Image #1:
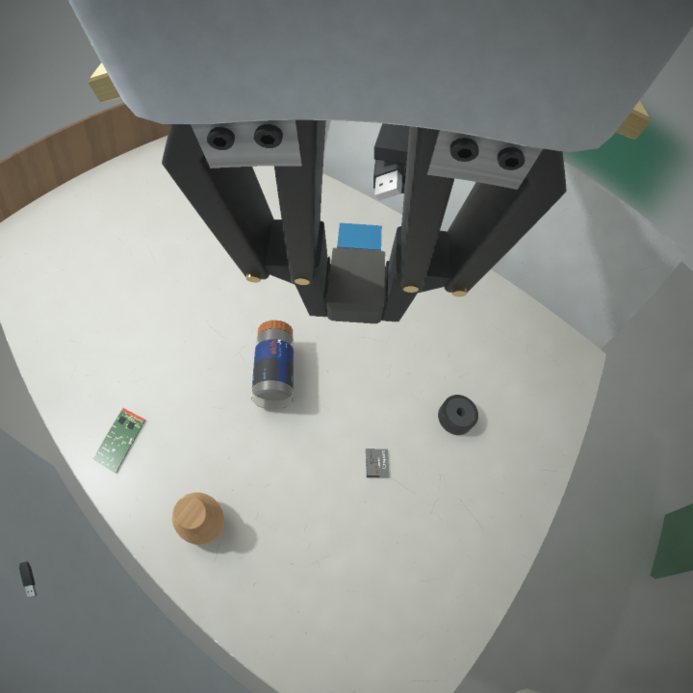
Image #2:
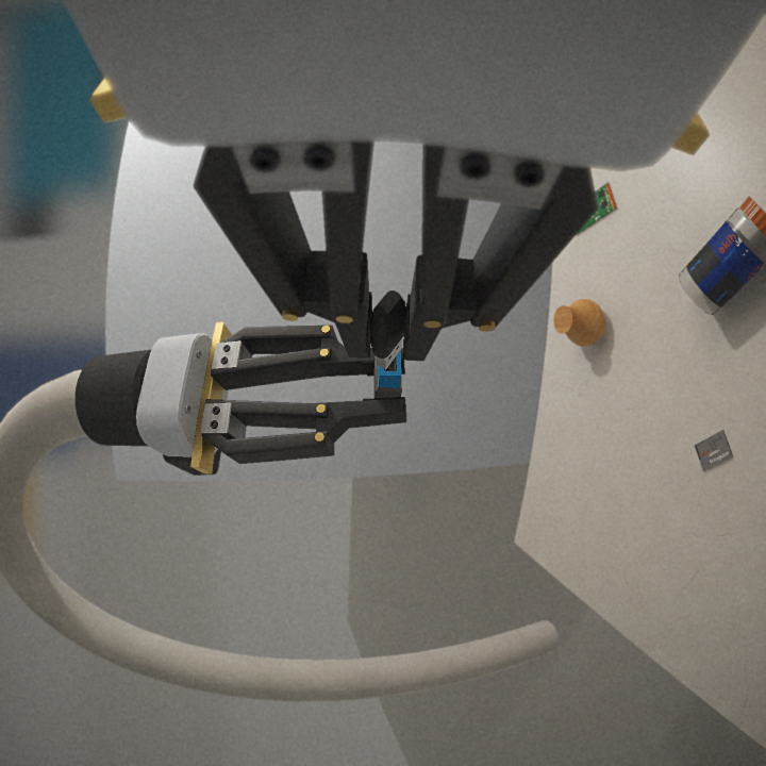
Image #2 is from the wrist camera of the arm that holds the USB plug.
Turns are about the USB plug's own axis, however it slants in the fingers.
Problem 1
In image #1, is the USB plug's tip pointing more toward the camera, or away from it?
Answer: toward
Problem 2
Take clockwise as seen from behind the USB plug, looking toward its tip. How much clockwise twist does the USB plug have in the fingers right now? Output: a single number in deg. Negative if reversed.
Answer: 32
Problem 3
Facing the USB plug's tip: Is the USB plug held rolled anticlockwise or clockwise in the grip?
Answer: anticlockwise
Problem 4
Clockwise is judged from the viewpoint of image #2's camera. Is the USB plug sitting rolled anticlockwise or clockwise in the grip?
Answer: clockwise
